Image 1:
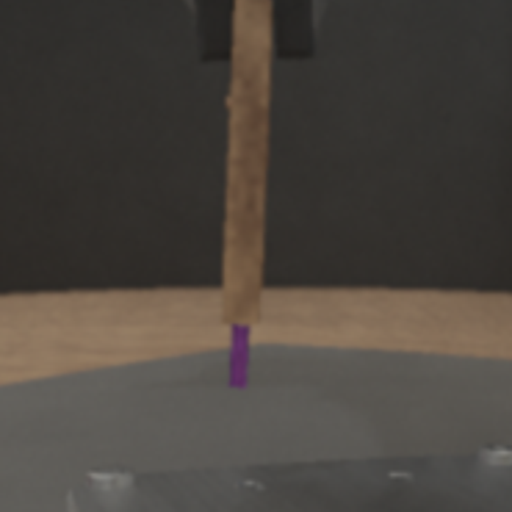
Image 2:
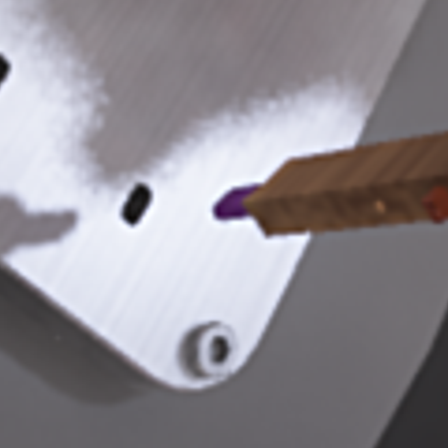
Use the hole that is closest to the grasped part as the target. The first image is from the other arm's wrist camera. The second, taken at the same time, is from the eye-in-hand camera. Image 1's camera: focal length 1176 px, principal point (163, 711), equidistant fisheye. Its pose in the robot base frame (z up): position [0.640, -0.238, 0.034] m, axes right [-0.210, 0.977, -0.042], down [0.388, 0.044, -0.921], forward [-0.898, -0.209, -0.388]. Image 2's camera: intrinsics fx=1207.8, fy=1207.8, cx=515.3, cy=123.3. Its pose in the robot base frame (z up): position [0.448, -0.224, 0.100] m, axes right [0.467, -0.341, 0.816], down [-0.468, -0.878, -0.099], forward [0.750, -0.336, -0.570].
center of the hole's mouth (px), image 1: (250, 486)
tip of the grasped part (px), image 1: (238, 387)
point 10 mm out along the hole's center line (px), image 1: (248, 397)
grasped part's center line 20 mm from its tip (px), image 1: (246, 205)
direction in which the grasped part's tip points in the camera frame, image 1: [-0.04, 0.94, 0.34]
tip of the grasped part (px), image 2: (227, 204)
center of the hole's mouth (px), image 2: (137, 204)
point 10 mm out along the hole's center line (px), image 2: (209, 197)
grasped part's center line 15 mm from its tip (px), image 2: (340, 188)
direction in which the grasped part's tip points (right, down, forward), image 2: [-0.76, 0.12, 0.64]
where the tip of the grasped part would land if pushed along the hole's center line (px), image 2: (145, 211)
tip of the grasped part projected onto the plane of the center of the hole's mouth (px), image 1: (240, 486)

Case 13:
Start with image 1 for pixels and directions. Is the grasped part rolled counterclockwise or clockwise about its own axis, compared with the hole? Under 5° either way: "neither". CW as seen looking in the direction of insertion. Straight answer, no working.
clockwise

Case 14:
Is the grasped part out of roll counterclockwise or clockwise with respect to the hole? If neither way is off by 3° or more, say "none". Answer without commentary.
clockwise

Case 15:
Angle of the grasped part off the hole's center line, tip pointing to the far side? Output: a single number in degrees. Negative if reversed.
-3.3

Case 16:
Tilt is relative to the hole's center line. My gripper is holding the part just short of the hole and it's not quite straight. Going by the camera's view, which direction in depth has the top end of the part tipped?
Away from the camera

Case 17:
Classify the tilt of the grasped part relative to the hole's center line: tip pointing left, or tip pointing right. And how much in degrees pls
4.3° left

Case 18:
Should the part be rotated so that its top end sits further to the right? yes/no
no

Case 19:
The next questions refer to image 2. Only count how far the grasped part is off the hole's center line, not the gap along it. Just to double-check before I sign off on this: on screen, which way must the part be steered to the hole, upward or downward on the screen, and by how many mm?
Upward, 1 mm

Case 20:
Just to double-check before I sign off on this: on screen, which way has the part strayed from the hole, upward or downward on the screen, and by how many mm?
Downward, 1 mm
